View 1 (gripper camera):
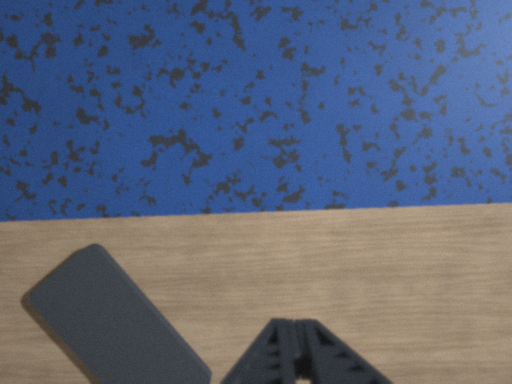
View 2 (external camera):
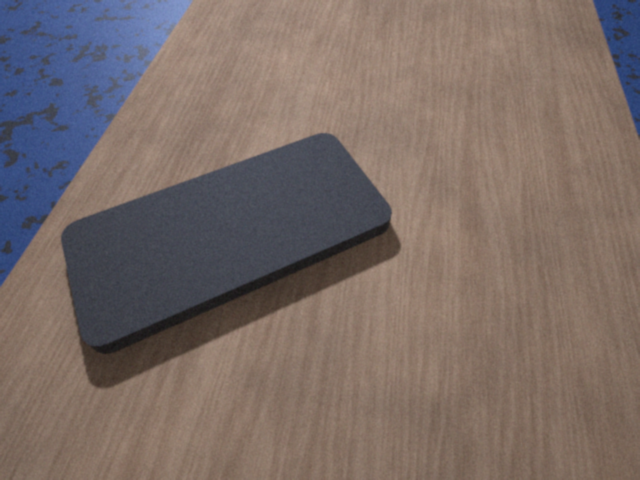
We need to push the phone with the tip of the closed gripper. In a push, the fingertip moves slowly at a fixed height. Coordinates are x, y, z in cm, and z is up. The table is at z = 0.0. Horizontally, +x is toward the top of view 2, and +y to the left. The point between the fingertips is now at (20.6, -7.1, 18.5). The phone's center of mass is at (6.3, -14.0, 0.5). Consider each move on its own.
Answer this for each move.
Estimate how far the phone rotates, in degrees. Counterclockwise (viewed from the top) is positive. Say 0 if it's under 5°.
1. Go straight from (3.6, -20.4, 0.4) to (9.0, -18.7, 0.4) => 27
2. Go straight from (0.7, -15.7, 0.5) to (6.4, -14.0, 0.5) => 0
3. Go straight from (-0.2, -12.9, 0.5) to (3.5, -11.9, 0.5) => -15
